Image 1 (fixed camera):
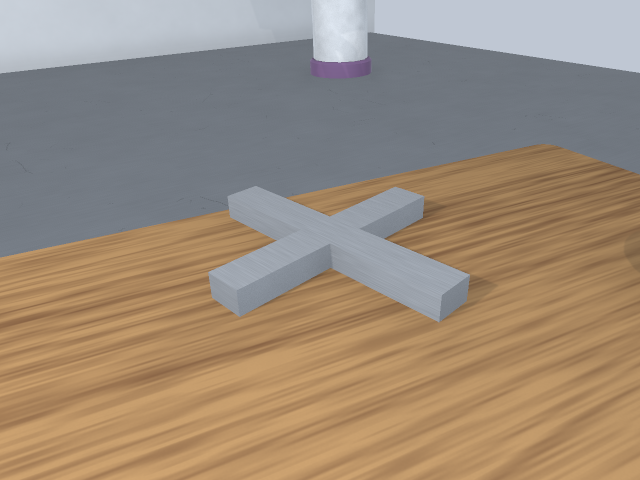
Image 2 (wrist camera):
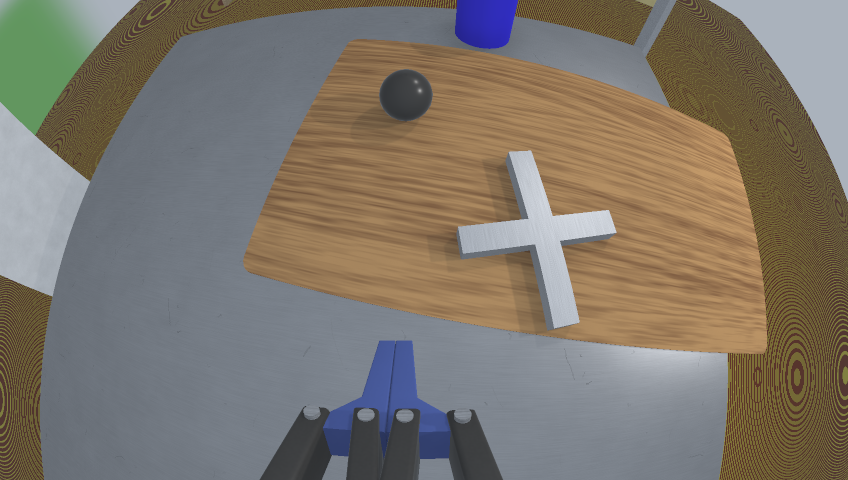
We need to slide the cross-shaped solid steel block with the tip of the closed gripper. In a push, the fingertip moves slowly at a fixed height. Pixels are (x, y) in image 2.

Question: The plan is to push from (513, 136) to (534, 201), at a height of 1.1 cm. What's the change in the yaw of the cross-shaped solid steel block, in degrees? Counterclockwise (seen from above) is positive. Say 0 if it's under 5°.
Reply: 0
